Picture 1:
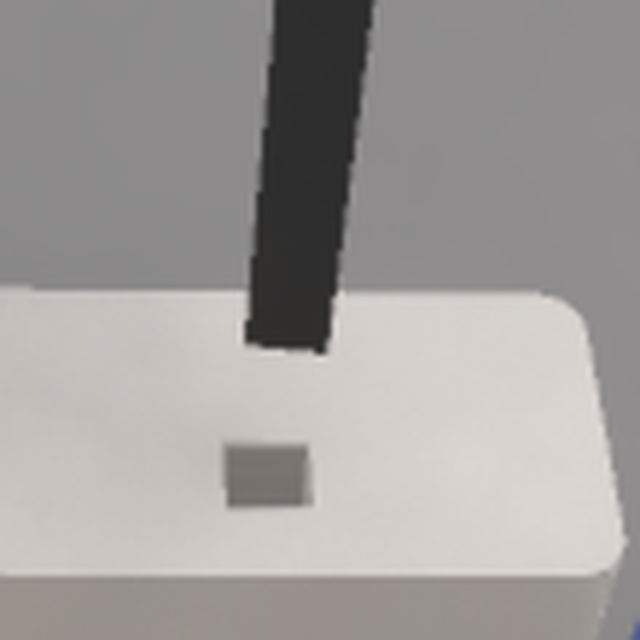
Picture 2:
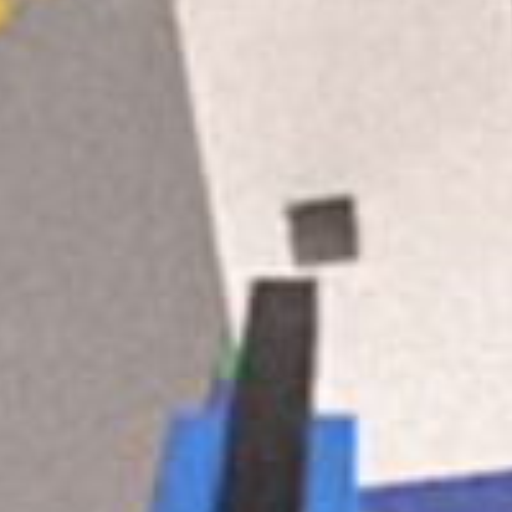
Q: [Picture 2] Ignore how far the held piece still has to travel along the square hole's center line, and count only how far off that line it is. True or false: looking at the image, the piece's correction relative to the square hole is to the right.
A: True

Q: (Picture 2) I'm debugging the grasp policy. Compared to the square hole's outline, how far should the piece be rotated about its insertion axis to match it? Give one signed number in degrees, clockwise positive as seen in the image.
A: -7.7°
